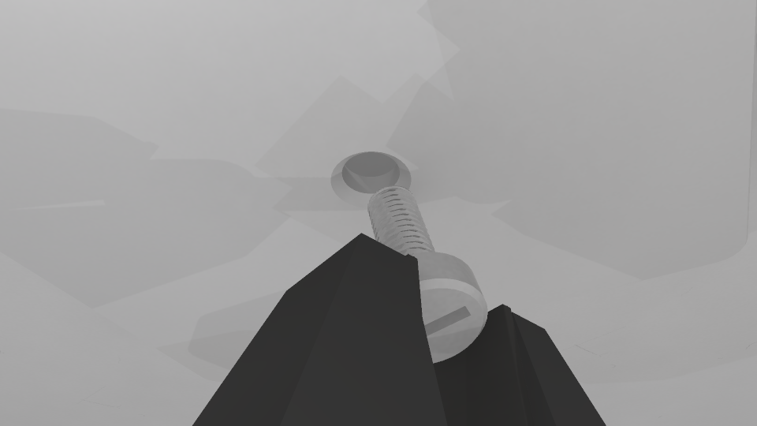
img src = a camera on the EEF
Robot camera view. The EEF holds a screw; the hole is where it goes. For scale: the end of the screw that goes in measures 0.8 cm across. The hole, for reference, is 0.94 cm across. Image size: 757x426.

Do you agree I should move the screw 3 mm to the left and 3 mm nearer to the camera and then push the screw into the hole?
No. Swing the screw's back end 9° to the left and 12° further from the camera, pivoting on its tip. Then make that move, and guide it straight in.
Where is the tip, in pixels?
(391, 204)
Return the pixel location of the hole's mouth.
(371, 181)
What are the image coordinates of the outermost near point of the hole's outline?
(369, 160)
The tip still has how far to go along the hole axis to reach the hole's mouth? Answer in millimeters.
3 mm
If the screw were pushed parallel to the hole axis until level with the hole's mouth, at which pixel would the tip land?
(390, 191)
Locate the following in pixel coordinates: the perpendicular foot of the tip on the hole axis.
(371, 194)
